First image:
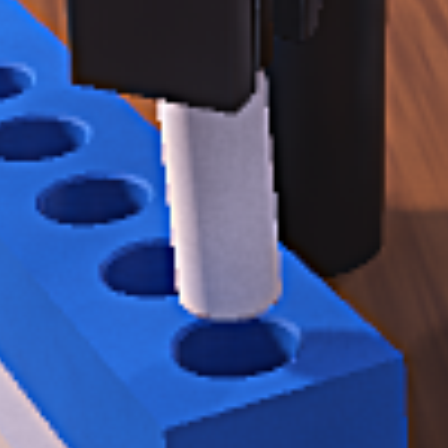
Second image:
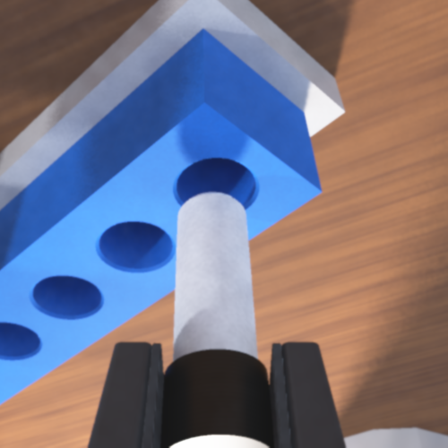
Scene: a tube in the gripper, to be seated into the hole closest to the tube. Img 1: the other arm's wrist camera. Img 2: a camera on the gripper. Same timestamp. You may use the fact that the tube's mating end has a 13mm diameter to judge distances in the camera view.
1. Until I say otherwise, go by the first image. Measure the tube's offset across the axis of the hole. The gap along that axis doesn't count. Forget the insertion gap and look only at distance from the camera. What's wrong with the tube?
Too far from the camera.
